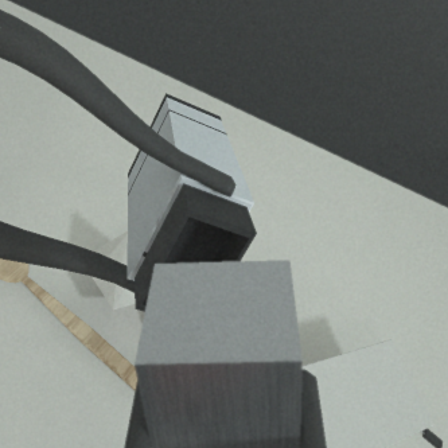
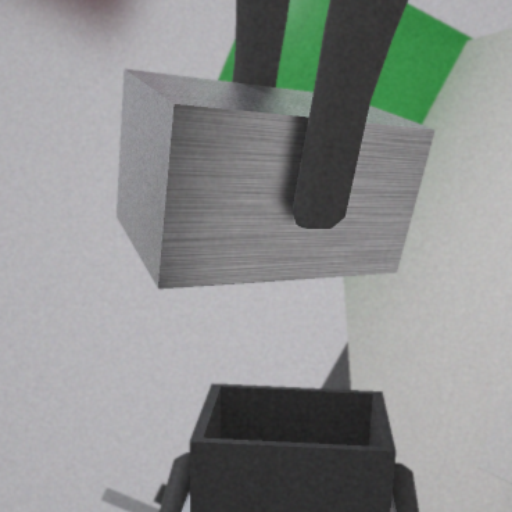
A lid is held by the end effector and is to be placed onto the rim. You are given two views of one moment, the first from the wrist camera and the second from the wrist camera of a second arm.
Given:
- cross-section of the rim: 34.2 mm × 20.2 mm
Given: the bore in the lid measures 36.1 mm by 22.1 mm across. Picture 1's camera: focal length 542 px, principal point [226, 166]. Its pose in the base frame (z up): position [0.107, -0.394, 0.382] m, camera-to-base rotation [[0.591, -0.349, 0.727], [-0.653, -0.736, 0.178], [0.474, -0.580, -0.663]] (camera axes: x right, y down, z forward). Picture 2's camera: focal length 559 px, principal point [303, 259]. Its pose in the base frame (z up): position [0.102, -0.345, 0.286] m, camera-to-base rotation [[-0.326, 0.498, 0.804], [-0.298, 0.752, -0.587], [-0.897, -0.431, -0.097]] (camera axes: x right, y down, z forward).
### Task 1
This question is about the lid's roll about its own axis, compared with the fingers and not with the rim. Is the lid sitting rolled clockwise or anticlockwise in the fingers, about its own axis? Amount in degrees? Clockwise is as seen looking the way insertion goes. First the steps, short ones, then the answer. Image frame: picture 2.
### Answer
Across its leading end, its midline runs from [134, 249] to [354, 242]
Square in the fingers, that would run from [132, 247] to [357, 245]
So it's rolled about 3° anticlockwise
=> Anticlockwise, 3 deg
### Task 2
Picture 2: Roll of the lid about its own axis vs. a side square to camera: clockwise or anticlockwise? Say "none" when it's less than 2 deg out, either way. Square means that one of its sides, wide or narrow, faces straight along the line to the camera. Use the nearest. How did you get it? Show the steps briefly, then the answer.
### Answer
Across its leading end, its midline runs from [134, 249] to [354, 242]
Square to the camera, that would run from [135, 226] to [372, 264]
So it's rolled about 27° anticlockwise
=> Anticlockwise
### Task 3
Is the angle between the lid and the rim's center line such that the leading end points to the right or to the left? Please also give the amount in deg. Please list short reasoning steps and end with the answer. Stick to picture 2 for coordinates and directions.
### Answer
Leading end at [256, 245]
20 mm back along its center line: [274, 127]
If it were straight, that would be at [258, 123]
The difference has a component of 17.1 px to the right
At about 6.39 px/mm, that's 17.1 / 6.39 = 2.7 mm
Its back end leans asin(2.7 / 20) = 8° that way, so its leading end points to the left
=> Left, 8 deg
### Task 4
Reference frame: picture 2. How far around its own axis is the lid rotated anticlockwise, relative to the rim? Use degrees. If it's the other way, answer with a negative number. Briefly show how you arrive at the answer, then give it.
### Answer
Across its leading end, its midline runs from [134, 249] to [354, 242]
Matched to the rim, that would run from [137, 224] to [373, 267]
So it's rolled about 31° anticlockwise
=> +31
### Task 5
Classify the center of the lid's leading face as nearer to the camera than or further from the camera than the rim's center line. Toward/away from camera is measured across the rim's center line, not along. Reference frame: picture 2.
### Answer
Further
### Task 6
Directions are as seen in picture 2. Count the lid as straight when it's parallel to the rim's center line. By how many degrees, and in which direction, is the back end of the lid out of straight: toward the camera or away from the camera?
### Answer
8°, toward the camera
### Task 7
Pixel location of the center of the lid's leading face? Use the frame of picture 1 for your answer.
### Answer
[227, 334]
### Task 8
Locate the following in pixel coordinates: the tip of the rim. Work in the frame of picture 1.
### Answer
[195, 271]
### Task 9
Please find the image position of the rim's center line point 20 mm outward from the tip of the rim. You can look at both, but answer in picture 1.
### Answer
[203, 323]
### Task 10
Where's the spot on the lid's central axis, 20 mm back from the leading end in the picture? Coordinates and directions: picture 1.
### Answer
[225, 418]
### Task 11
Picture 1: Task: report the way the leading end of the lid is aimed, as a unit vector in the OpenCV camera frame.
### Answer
[0.02, -0.50, 0.86]
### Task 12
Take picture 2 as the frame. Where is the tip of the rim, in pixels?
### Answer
[294, 414]
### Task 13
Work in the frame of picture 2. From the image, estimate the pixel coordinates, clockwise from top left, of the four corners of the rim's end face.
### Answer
[211, 383], [382, 391], [396, 451], [189, 441]
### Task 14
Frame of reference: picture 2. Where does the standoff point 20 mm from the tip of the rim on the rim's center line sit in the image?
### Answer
[299, 310]
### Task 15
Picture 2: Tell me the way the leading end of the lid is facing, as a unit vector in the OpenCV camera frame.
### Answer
[-0.18, 0.91, 0.38]
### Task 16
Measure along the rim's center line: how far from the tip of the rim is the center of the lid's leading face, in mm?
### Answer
31.1 mm
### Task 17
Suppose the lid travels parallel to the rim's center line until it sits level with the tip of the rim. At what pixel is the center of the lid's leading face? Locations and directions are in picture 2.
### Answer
[253, 410]
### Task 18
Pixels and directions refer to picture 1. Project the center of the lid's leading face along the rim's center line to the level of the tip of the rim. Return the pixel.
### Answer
[209, 250]
